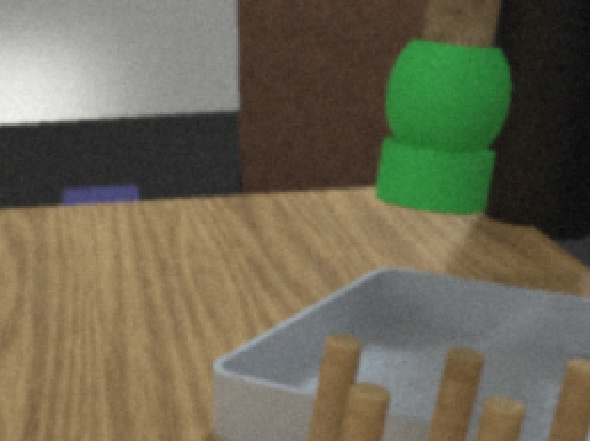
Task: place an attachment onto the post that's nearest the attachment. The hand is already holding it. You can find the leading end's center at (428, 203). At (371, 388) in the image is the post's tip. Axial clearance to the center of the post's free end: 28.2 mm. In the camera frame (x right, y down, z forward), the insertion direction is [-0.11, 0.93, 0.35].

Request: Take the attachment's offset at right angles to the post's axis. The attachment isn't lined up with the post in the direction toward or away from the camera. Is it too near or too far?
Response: Too far

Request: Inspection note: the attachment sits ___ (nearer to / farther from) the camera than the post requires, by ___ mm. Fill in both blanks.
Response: Farther from, 1.4 mm

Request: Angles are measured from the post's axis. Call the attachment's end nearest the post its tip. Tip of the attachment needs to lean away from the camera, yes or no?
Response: Yes

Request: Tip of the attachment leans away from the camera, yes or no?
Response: No

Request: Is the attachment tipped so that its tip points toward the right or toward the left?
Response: Its tip points toward the right.

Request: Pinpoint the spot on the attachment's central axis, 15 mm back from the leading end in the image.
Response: (447, 94)

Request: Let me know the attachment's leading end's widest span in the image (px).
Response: 110 px

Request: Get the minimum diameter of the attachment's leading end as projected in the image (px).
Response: 16 px

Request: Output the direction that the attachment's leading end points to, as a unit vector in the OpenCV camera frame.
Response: [-0.10, 0.95, 0.28]

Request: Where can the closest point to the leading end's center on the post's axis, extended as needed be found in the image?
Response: (409, 202)

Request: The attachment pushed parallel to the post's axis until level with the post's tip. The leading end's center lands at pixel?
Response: (389, 389)
